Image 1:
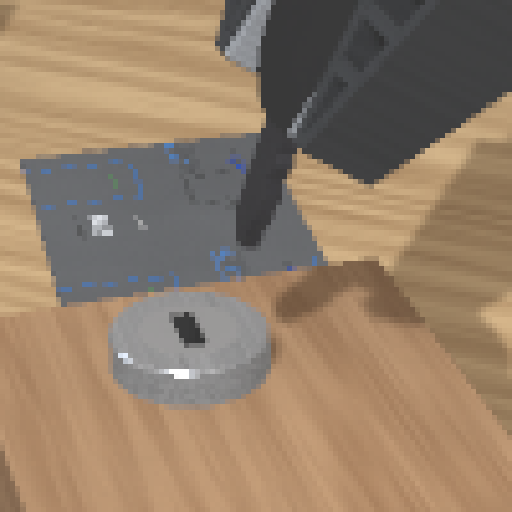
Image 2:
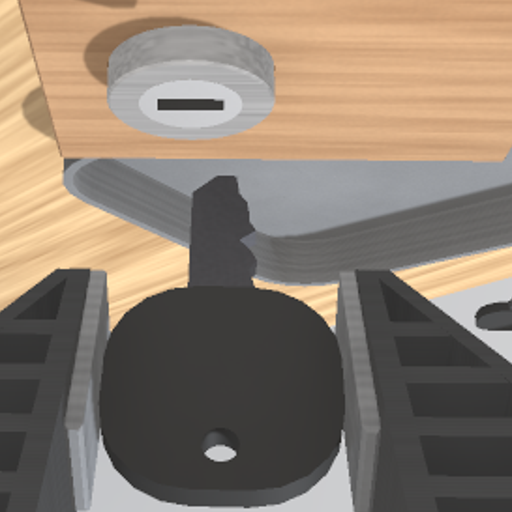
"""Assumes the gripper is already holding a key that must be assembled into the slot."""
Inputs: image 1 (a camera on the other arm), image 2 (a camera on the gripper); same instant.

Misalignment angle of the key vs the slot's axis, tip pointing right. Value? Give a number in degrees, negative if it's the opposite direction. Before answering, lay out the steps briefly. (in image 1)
Tip at [246, 244]
30 mm back along its center line: [310, 51]
If it were straight, that would be at [239, 50]
The difference has a component of 72.3 px right
At about 7.31 px/mm, that's 72.3 / 7.31 = 9.9 mm
Its rear end leans asin(9.9 / 30) = 19° that way, so its tip points left
Final answer: -19

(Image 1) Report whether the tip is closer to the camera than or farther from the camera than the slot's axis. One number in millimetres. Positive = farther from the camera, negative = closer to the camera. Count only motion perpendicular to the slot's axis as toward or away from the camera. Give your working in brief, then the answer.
Image 1: tip at [246, 244], slot at [188, 329]
Image 2: tip at [226, 183], slot at [190, 104]
Let g be the gap along the axis, d the offset away from image 1's camera, and s the offset to the right in image 1
s ≈ 8.8 mm
In image 1 it looks 11.8 mm out along the axis: 0.86 g + 0.51 d - 0.01 s = 11.8
In image 2 it looks 4.8 mm across the axis (right is positive): -0.97 d + 0.25 s = 4.8
Solving: g = 15.4 mm, d = -2.7 mm
Final answer: -2.7

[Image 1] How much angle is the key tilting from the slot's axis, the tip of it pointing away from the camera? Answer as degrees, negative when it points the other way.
-7

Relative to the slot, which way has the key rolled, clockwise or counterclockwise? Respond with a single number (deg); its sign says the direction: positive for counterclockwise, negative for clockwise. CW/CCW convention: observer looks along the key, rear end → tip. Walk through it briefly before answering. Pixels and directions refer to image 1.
Across its tip, its midline runs from [238, 242] to [254, 245]
Matched to the slot, that would run from [237, 242] to [254, 245]
So it's rolled about 1° counterclockwise
Final answer: 1

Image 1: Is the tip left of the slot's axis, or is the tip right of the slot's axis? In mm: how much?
8.8 mm right

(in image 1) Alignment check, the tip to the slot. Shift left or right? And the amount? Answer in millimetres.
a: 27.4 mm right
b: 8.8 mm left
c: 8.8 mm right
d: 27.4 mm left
b

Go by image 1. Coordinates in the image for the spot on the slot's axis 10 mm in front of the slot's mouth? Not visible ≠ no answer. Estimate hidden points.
[185, 269]

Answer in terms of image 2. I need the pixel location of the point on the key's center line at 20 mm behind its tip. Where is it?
[223, 306]

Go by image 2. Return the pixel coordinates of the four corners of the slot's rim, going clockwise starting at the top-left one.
[157, 98], [224, 99], [223, 110], [157, 109]

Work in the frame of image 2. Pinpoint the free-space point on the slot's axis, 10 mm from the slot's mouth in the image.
[189, 169]

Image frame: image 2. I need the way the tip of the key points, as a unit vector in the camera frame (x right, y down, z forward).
[0.04, -0.74, 0.67]

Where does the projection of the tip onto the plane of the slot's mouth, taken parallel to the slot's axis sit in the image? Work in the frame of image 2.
[226, 77]

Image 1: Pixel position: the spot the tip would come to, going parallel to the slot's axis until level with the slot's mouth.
[249, 338]
